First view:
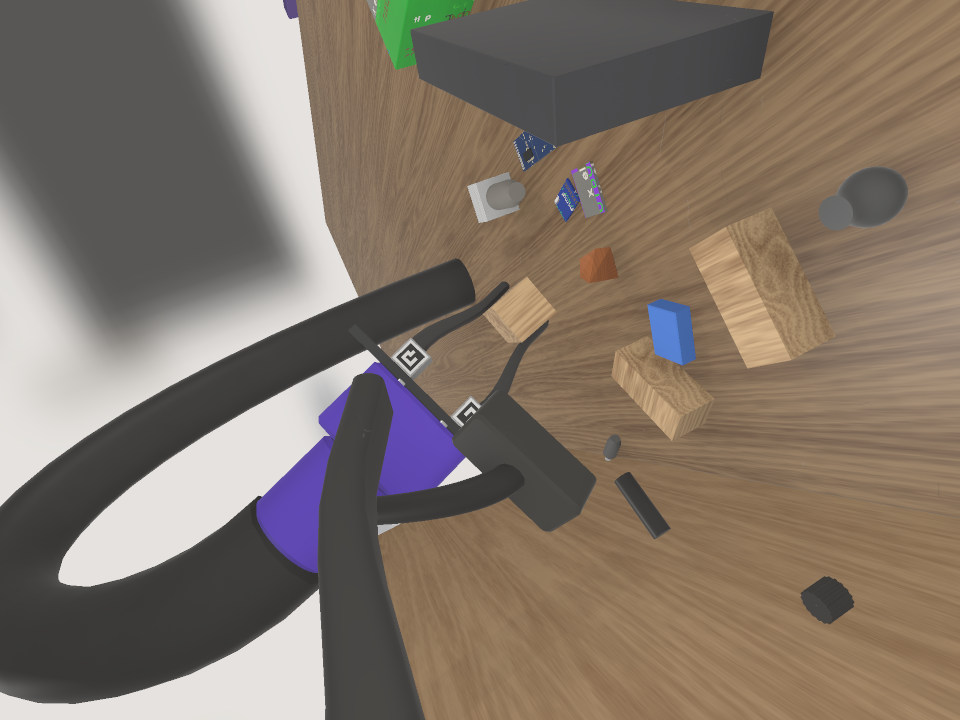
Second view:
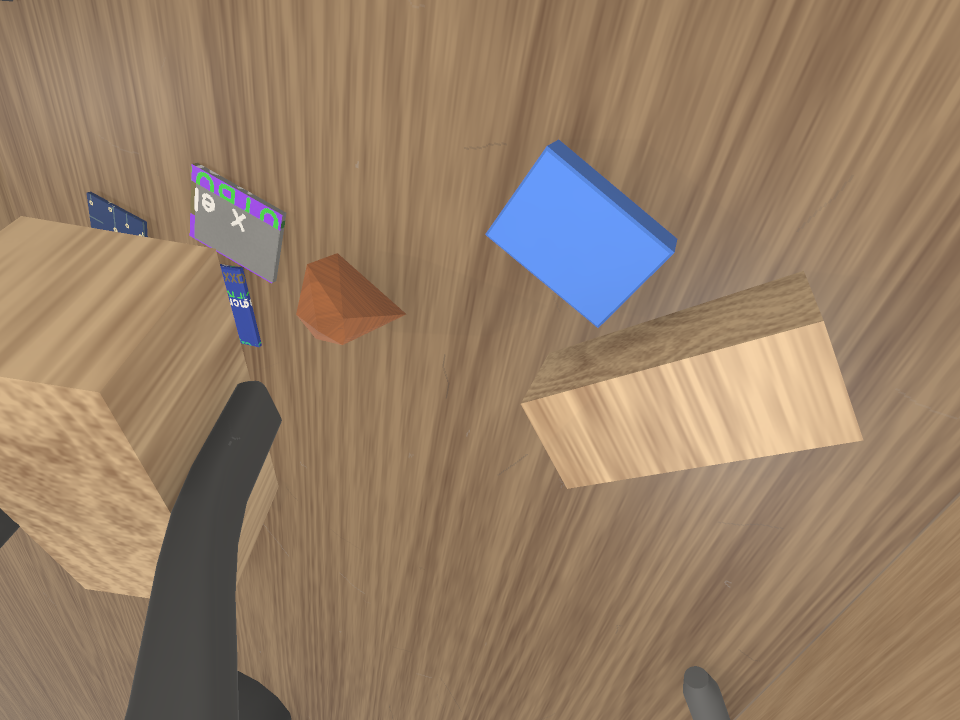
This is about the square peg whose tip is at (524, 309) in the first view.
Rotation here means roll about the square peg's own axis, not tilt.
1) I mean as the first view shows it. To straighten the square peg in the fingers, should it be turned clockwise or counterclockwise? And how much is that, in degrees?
Counterclockwise, 5°

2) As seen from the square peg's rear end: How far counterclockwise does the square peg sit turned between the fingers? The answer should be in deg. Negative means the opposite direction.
5

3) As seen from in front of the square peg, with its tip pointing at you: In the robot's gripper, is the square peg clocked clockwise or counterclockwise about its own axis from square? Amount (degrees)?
Clockwise, 5°
